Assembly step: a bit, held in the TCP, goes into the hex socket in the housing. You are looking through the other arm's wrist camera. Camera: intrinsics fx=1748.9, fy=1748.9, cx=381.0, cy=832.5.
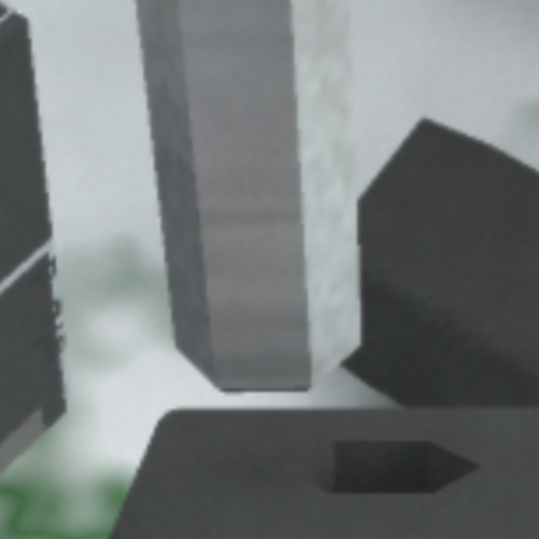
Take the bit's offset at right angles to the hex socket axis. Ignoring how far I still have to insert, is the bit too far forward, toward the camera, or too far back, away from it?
It's too far back.
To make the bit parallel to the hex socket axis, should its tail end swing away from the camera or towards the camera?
Away
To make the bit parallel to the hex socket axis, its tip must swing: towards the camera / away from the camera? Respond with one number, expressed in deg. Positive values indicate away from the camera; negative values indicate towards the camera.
-16
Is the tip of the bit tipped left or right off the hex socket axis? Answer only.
Right
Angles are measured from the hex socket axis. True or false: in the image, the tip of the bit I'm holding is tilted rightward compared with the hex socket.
True
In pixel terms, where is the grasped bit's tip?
(268, 356)
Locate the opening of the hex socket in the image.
(381, 466)
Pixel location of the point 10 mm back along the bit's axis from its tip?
(250, 107)
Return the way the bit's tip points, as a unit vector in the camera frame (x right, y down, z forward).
[0.02, 0.71, 0.70]
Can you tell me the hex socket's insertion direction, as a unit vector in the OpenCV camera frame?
[0.00, 0.88, 0.48]
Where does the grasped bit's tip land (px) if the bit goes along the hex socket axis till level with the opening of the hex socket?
(271, 459)
